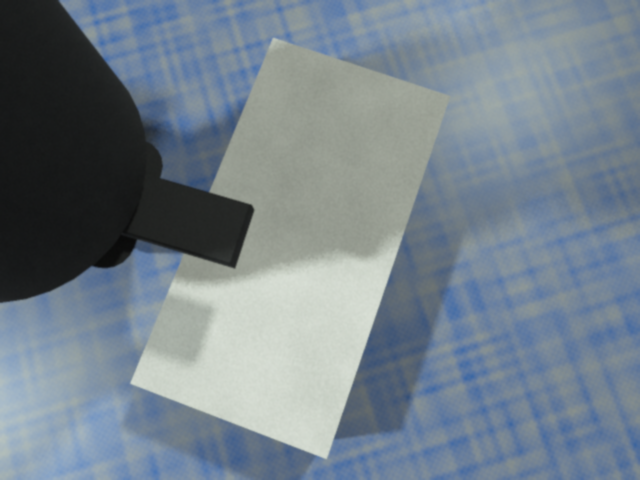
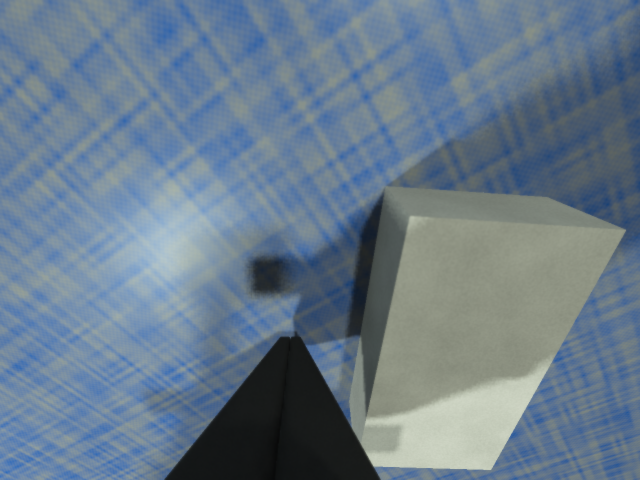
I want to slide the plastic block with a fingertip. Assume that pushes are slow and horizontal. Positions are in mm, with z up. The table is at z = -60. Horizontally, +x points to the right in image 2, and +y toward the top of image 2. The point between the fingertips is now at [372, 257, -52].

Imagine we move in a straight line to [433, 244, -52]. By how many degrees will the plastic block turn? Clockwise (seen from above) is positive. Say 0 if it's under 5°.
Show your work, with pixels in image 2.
The push goes from [291, 350] to [427, 370].
In image 2, it goes mostly right.
The center of mass is at [443, 342]. Projected to the push's height, it's at [437, 330].
The push's line passes below the center of mass.
Pushing right, below the center of mass, turns it counterclockwise.
Answer: -35

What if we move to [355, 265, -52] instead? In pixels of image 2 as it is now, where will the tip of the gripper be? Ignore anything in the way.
[249, 337]

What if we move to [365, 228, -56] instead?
[280, 388]

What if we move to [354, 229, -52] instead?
[256, 395]

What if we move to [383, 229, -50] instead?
[317, 397]
